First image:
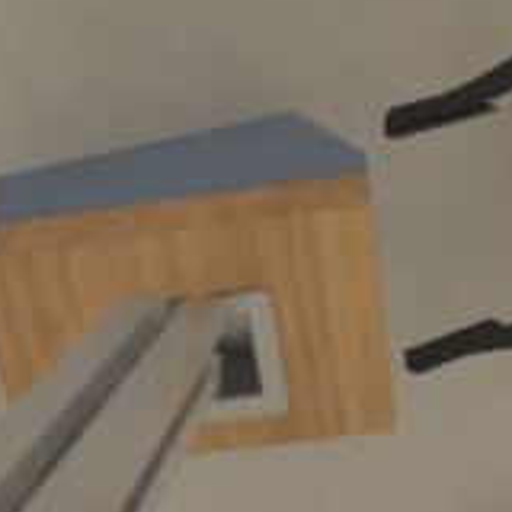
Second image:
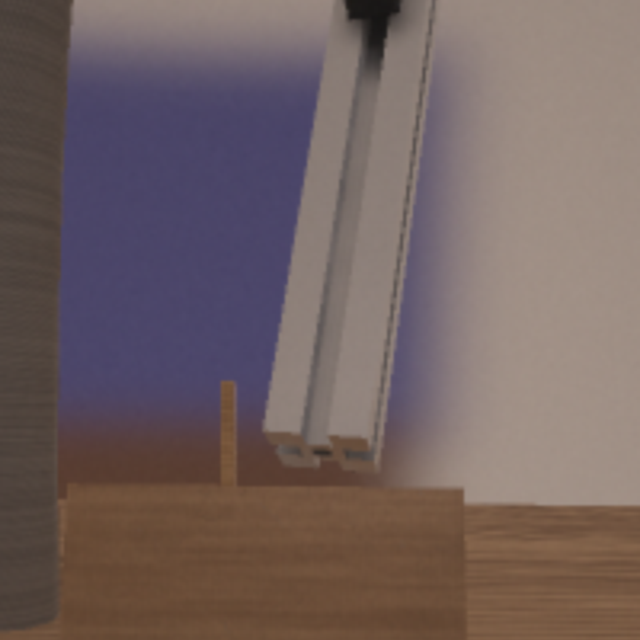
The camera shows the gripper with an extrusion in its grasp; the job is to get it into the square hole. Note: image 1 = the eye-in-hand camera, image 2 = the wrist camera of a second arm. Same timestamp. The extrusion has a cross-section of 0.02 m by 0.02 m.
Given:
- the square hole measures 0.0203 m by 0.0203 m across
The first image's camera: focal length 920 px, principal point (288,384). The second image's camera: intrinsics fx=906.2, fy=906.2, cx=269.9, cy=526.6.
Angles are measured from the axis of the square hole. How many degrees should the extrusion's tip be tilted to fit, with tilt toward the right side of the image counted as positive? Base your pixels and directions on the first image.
-7°

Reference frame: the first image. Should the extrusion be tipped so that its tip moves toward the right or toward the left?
Its tip should move toward the left.

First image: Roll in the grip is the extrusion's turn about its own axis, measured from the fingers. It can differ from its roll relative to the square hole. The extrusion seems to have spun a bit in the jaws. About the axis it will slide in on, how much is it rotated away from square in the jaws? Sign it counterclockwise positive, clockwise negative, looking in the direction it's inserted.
-3°

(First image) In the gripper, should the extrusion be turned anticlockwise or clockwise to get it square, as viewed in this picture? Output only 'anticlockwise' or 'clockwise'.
anticlockwise
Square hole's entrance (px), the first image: (211,361)
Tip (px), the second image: (322,452)

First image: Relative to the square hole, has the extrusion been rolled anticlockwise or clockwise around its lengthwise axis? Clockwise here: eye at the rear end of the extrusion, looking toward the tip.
Clockwise

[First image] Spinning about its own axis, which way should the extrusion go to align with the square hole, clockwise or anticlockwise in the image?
It should go anticlockwise.
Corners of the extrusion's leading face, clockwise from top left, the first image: (132,286), (226,298), (219,386), (129,374)
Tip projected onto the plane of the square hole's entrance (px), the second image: (322,527)
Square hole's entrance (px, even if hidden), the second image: (249,523)

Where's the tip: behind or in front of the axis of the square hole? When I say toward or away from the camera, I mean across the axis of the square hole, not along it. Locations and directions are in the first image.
In front

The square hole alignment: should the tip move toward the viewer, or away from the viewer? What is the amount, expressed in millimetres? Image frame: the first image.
Away, 11.7 mm
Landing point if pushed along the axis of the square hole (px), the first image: (185,308)
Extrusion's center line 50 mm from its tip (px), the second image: (355,230)
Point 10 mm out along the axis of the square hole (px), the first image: (207,382)
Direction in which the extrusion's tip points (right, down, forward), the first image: [0.11, -0.36, 0.93]
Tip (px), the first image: (176,337)

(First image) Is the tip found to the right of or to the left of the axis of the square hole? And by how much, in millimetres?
Left, 8.9 mm

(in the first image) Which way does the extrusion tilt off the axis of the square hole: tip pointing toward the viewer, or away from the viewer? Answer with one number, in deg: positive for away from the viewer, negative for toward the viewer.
+6

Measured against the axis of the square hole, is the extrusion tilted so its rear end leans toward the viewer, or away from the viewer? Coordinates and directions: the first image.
Toward
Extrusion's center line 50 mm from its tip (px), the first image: (108,431)
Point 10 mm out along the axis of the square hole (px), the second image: (250,472)

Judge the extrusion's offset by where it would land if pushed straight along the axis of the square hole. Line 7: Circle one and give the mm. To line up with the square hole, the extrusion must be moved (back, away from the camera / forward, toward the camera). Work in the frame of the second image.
Forward, toward the camera, 3.8 mm
